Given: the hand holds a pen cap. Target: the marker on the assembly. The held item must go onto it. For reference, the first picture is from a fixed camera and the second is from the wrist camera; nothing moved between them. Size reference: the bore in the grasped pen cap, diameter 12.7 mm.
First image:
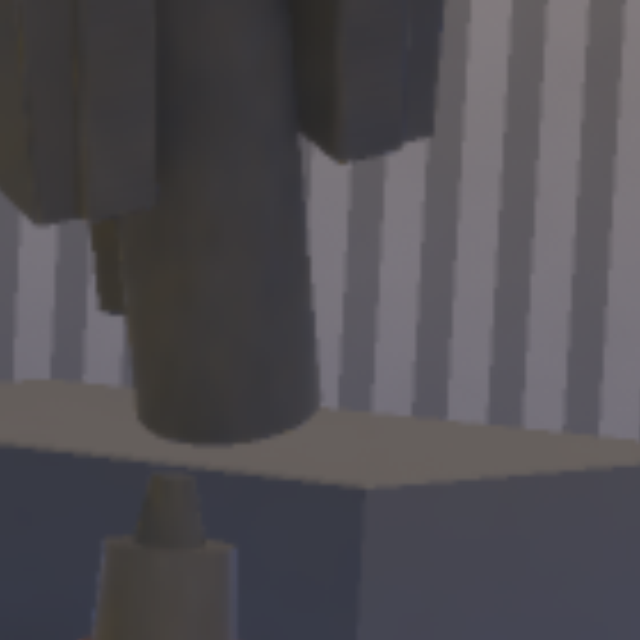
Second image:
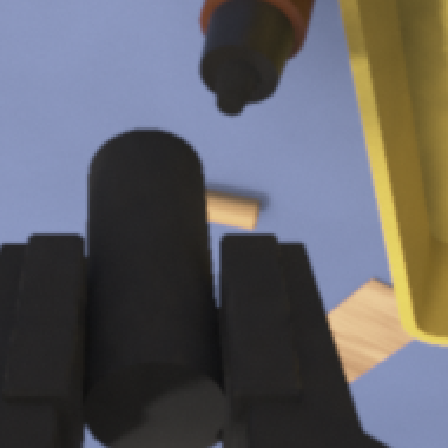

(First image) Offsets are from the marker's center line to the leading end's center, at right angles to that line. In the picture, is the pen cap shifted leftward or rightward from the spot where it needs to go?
It's shifted rightward.

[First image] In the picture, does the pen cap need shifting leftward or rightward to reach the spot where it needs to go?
It needs shifting leftward.

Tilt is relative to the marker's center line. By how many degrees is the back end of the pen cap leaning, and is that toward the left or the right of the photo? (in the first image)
8°, toward the left.

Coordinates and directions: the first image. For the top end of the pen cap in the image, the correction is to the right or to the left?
right

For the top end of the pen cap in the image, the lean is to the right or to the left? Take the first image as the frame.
left

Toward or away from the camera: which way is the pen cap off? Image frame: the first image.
Away from the camera

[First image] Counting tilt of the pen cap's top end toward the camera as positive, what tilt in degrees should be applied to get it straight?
-19°
